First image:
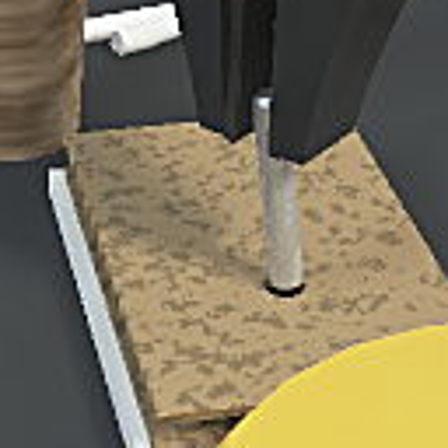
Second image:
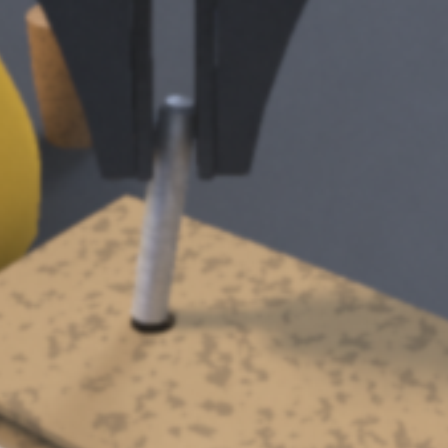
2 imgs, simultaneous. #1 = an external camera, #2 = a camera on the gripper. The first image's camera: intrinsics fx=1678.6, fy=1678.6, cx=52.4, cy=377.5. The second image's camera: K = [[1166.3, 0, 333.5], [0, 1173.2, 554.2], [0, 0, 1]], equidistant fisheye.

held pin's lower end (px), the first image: (287, 284)
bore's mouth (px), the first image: (284, 285)
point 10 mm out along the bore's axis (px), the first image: (289, 224)
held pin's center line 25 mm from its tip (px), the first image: (271, 122)
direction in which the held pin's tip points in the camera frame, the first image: [0.16, 0.82, 0.55]
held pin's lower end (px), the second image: (148, 318)
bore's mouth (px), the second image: (153, 321)
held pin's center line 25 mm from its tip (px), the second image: (174, 134)
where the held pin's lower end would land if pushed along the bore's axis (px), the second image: (148, 320)
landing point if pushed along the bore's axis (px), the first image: (287, 287)

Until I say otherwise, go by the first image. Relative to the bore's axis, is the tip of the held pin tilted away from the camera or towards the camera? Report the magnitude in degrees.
towards, 3°

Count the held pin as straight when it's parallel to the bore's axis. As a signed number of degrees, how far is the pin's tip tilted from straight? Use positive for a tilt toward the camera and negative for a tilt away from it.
+3°

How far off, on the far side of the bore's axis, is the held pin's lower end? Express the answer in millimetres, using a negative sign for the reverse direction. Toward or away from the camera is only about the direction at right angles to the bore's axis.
-0.4

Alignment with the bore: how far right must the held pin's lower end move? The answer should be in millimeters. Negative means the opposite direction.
-0.4

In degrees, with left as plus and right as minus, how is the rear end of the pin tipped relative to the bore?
+9°

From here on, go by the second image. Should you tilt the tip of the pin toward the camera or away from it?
away

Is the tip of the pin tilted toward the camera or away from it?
toward
